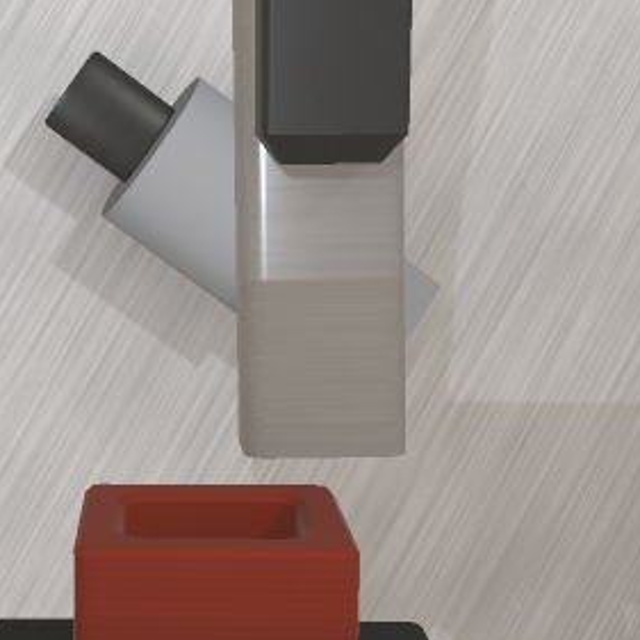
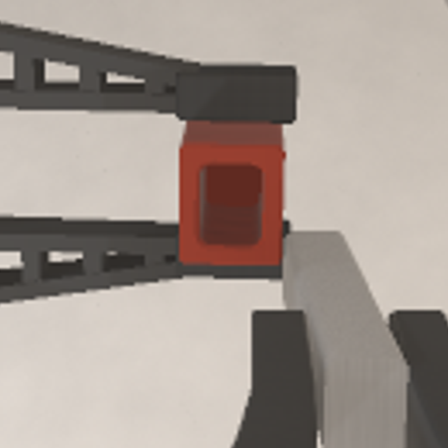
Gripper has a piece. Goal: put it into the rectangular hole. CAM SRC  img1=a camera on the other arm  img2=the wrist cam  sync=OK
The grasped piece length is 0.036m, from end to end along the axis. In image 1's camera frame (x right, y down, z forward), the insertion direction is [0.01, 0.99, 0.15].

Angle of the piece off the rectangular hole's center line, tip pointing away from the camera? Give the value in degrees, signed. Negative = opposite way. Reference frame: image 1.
-4
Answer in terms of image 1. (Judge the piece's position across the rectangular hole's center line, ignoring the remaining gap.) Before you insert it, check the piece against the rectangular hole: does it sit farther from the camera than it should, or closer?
Farther
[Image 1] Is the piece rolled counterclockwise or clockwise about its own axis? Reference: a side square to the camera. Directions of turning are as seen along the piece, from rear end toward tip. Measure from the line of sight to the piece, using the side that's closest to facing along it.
counterclockwise
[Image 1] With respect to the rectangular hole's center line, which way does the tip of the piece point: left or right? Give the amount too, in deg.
1° right
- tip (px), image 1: (319, 447)
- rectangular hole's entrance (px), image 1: (212, 514)
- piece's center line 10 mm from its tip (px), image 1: (318, 314)
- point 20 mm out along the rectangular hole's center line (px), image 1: (213, 213)
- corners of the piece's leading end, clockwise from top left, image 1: (236, 438), (386, 436), (410, 456), (246, 459)
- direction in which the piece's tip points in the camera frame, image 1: [0.02, 1.00, 0.07]
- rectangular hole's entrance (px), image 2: (231, 206)
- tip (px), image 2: (313, 270)
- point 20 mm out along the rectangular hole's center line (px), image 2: (227, 265)
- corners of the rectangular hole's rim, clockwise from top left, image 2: (199, 164), (264, 165), (261, 247), (198, 246)
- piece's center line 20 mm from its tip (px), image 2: (338, 336)
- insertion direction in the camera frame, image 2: [0.01, -0.24, 0.97]
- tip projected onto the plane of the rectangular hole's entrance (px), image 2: (313, 265)
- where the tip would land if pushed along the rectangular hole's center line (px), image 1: (319, 466)
